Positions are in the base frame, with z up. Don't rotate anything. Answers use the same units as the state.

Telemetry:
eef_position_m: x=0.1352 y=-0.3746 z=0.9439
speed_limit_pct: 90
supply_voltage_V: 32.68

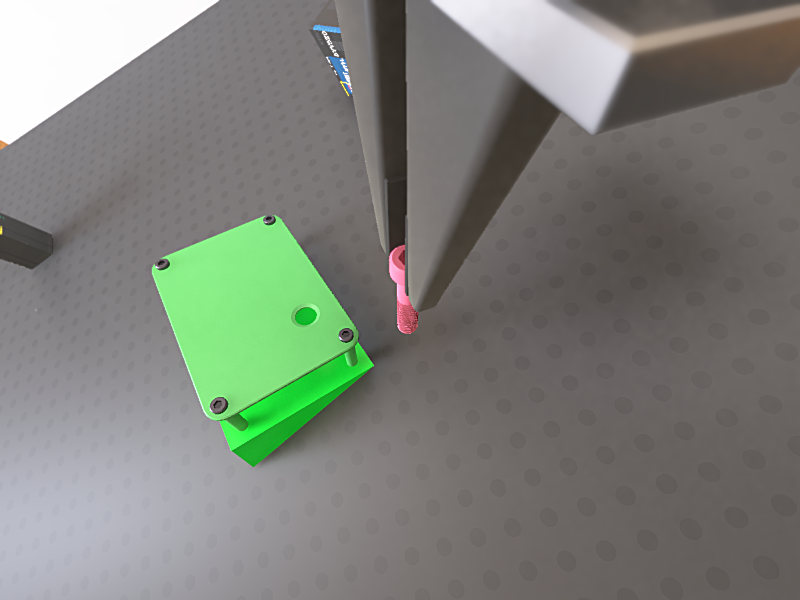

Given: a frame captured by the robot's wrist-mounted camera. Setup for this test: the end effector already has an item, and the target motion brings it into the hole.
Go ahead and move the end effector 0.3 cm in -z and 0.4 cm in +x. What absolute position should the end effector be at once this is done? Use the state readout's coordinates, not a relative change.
x=0.1392 y=-0.3746 z=0.9409
